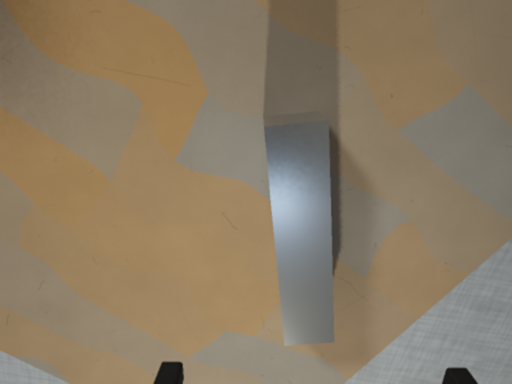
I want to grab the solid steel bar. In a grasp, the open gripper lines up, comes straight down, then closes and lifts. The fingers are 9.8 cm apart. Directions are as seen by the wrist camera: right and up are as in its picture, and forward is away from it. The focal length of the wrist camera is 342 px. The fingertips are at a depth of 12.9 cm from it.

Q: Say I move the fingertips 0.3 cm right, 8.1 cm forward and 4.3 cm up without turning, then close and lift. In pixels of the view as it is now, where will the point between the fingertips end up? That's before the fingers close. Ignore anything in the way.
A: [296, 233]

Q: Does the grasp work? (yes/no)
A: yes
